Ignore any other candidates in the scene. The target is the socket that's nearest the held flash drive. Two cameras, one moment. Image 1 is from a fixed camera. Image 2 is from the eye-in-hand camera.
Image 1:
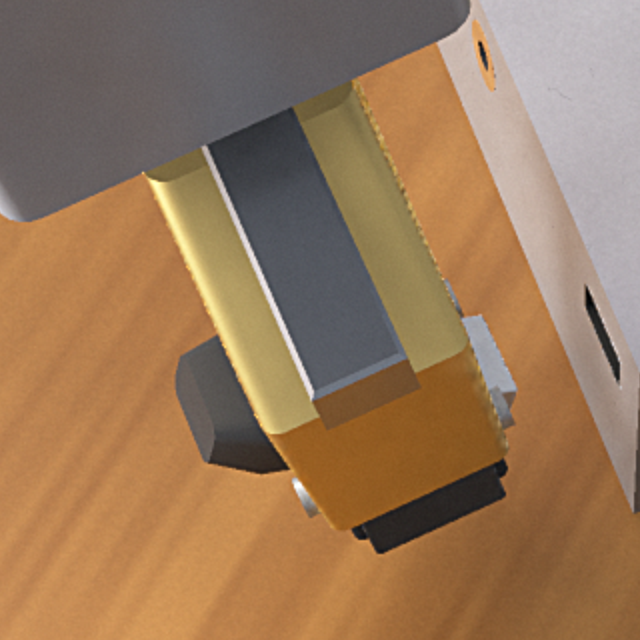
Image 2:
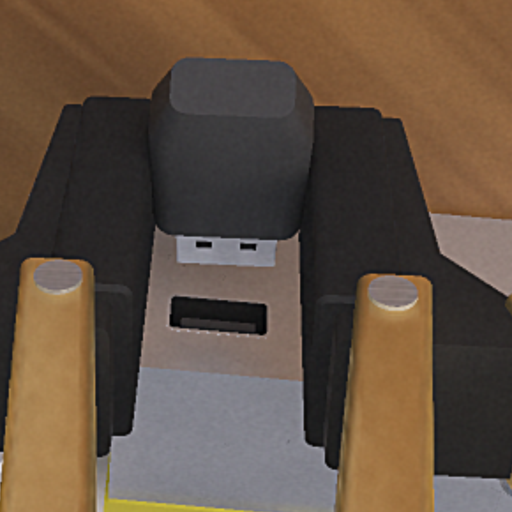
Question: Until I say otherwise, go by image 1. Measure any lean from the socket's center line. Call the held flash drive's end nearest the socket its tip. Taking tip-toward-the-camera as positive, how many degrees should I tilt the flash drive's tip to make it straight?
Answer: 14 degrees
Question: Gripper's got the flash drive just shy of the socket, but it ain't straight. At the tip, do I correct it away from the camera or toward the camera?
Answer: Toward
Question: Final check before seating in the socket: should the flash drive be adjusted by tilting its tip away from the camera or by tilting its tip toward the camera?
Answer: It should be adjusted by tilting its tip 14° toward the camera.
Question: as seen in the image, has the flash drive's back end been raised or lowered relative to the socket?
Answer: it's been raised.
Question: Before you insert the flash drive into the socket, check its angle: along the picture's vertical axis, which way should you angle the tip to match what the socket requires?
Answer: Up
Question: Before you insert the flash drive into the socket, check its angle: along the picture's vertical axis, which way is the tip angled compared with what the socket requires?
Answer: Down
